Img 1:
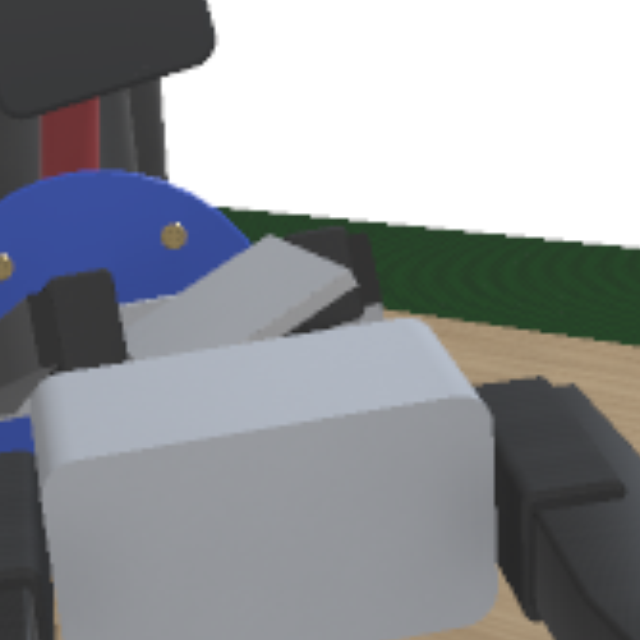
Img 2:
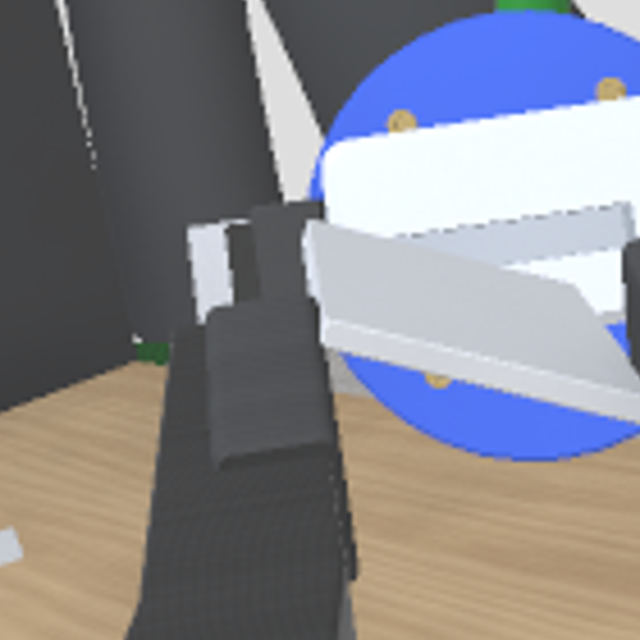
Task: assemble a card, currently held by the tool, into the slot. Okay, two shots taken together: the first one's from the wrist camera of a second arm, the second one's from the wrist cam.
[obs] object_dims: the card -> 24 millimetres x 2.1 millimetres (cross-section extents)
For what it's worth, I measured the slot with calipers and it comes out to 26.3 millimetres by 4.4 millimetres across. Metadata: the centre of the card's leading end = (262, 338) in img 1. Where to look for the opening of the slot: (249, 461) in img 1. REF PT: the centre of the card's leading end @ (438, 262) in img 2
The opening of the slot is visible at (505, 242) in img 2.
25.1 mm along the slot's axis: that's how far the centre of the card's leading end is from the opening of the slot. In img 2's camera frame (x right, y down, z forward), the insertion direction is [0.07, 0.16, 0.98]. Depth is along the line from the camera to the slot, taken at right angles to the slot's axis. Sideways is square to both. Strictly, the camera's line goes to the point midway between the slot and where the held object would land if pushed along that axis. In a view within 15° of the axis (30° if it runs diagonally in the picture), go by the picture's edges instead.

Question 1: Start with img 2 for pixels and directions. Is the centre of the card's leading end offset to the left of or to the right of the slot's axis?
left

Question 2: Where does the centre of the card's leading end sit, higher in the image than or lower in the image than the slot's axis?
lower

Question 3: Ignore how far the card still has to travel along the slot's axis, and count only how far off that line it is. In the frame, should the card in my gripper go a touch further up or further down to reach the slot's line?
up

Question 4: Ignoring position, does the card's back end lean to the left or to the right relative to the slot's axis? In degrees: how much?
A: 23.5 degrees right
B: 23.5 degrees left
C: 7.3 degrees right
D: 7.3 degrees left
C

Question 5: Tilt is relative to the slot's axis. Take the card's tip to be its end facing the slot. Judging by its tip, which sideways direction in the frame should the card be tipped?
Right

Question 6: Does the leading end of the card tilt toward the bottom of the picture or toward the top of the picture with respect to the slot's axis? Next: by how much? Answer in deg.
13.3 degrees up

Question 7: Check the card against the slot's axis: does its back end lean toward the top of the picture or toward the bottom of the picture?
down

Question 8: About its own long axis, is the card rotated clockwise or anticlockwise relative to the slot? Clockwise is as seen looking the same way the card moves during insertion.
clockwise

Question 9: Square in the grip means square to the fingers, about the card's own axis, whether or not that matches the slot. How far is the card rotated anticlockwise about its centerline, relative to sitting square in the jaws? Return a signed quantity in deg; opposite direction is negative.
-23.1
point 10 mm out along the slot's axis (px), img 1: (229, 408)
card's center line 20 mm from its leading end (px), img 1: (218, 307)
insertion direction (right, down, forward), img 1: [0.15, 0.33, -0.93]
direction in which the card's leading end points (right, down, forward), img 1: [0.22, 0.08, -0.97]
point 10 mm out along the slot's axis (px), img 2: (506, 242)
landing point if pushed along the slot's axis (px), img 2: (443, 260)
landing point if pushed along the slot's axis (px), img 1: (318, 458)
